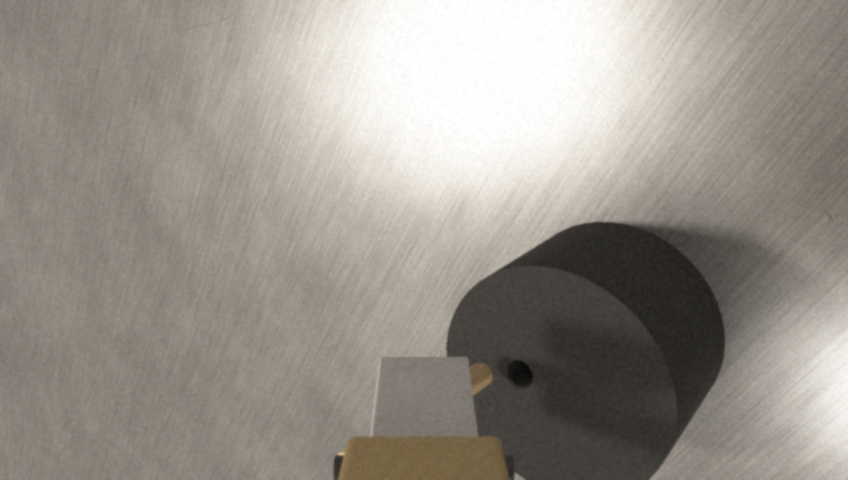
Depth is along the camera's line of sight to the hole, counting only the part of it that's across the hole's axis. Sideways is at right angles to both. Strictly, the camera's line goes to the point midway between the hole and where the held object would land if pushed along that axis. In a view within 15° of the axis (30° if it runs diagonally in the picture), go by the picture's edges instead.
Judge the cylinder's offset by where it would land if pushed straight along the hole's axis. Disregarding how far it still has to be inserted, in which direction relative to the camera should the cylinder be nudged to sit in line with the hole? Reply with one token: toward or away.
toward

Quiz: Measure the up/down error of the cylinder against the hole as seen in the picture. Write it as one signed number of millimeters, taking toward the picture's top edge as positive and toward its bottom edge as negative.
+6.0 mm
